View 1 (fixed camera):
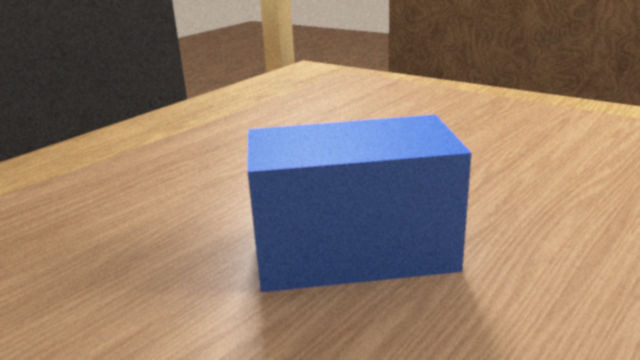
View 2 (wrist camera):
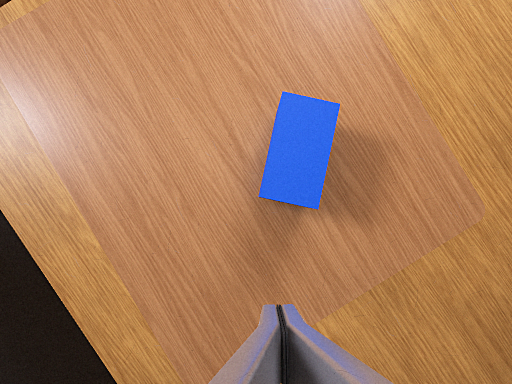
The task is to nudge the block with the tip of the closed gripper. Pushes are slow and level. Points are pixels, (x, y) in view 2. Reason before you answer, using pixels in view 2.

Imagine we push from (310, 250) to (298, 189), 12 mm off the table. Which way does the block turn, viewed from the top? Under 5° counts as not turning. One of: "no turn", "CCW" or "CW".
Center of mass: (294, 155)
The line of the push goes through the center of mass.
That leaves almost no lever to turn it.
Answer: no turn
